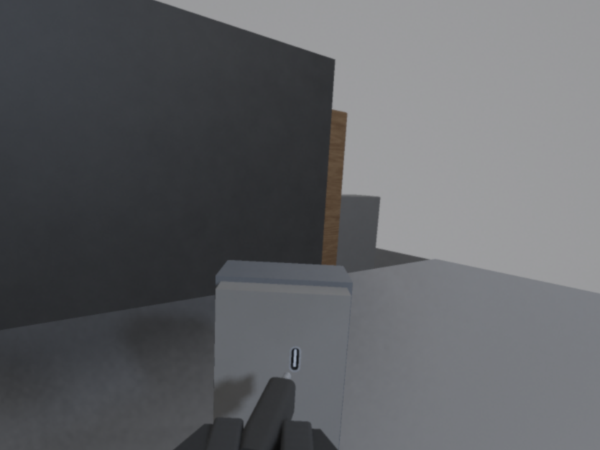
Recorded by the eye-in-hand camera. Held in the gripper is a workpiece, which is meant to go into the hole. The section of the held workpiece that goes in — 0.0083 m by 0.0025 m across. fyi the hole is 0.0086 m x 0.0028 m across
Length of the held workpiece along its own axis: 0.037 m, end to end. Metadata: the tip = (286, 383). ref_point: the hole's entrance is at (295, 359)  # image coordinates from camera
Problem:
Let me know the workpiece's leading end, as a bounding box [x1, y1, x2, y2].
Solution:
[282, 371, 291, 396]
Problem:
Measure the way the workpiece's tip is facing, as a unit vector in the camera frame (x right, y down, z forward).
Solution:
[0.20, -0.17, 0.97]
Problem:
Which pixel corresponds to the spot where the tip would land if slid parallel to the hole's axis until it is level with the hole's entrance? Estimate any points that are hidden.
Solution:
(287, 358)
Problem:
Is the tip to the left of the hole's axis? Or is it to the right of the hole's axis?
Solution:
left
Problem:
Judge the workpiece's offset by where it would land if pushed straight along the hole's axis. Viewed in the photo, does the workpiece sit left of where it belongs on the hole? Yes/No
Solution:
Yes
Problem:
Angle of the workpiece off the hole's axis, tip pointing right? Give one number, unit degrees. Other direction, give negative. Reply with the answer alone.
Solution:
11
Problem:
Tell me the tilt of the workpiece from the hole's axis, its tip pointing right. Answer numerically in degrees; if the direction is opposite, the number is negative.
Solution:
11
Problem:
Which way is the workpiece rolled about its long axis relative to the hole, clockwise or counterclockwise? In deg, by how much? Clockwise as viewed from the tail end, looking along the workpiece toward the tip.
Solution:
0°
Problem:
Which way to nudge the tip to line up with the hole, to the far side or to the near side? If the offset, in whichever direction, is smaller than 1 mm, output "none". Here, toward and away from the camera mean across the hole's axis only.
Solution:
none
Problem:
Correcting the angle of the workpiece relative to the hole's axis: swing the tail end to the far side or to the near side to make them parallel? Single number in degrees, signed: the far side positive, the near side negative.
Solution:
1
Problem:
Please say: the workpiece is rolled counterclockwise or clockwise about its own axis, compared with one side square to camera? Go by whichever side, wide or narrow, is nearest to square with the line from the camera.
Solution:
counterclockwise
